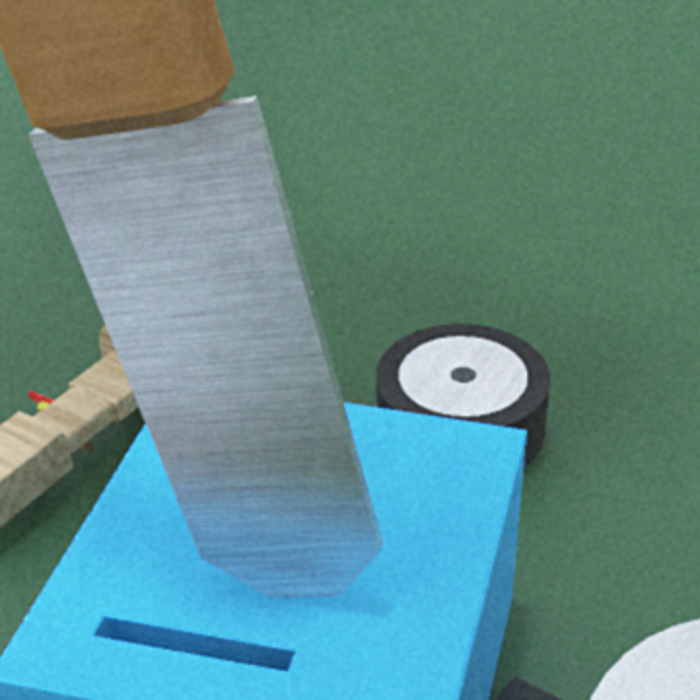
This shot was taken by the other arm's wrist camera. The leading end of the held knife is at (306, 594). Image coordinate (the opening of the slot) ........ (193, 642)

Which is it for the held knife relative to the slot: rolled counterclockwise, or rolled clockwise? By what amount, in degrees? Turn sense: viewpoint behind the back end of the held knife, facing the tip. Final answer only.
2.5 deg counterclockwise
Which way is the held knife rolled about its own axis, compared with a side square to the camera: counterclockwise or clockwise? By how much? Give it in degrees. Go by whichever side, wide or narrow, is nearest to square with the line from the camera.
27.7 deg clockwise
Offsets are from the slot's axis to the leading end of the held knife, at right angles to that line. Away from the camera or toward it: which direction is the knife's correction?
Toward the camera.
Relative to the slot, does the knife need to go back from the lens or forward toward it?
Forward toward the lens, 3.7 mm.
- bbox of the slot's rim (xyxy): [92, 615, 295, 670]
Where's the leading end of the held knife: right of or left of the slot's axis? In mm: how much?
16.0 mm right
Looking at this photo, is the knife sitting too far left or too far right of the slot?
It's sitting too far right.
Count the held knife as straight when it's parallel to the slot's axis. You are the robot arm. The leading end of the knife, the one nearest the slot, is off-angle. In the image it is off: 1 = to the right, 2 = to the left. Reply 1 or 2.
1
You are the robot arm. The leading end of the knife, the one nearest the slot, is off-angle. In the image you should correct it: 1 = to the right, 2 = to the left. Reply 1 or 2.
2
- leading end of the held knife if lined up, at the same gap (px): (192, 634)
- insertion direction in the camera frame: [-0.02, 0.70, 0.71]
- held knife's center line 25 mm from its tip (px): (254, 446)
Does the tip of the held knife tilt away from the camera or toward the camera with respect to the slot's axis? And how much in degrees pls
11.2 deg toward
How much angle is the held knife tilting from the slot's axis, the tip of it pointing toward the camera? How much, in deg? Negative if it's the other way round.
11.2
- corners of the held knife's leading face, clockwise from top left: (272, 593), (341, 591), (339, 596), (270, 598)
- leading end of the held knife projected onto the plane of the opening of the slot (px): (306, 602)
